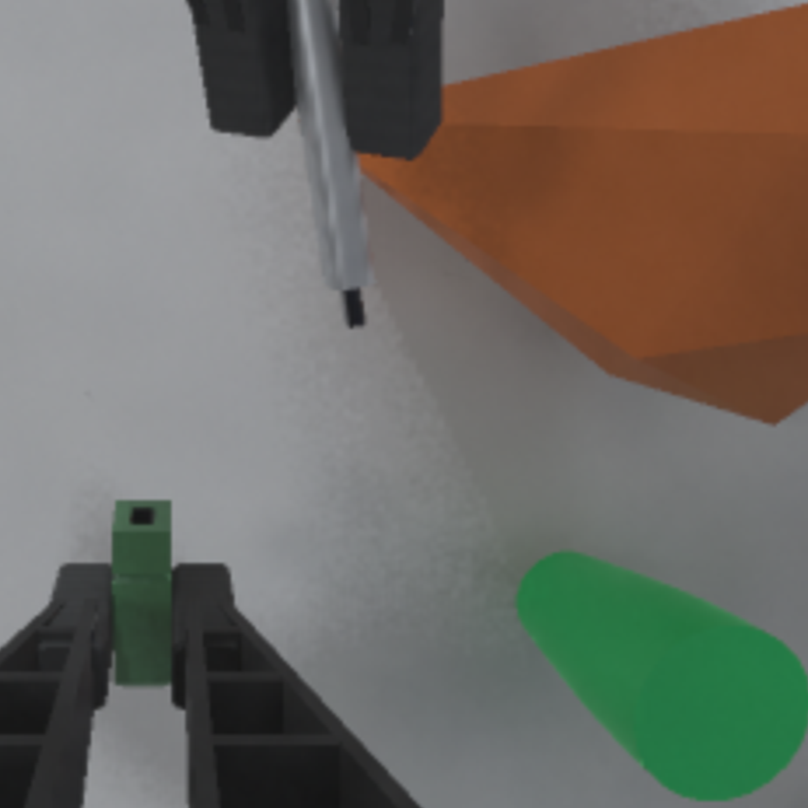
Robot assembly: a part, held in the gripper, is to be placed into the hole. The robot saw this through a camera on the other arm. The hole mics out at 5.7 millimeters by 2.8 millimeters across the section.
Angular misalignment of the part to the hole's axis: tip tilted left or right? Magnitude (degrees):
Right, 11°

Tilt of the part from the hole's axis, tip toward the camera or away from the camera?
Toward

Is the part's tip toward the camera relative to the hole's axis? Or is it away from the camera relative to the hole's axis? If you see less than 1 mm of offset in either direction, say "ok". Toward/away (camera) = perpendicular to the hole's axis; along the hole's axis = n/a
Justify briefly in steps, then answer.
Tip at (354, 324), hole at (142, 515)
Gap along the axis ≈ 29.0 mm
Pushed straight in, it lands at (343, 545)
Its miss has a component of 23.6 px toward the camera
Scale that way ≈ 3.09 px/mm
Offset = 23.6 / 3.09 = 7.6 mm
=> Toward

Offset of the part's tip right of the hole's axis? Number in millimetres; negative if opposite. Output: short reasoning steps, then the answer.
Tip at (354, 324), hole at (142, 515)
Gap along the axis ≈ 29.0 mm
Pushed straight in, it lands at (343, 545)
Its miss has a component of 201.1 px right
Scale that way ≈ 7.57 px/mm
Offset = 201.1 / 7.57 = 26.6 mm
=> +26.6
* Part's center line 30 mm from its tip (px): (317, 66)
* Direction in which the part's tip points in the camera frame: [0.18, 0.96, 0.22]
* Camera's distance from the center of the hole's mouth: 14.4 cm
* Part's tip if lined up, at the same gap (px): (140, 307)
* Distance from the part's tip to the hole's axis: 27.6 mm
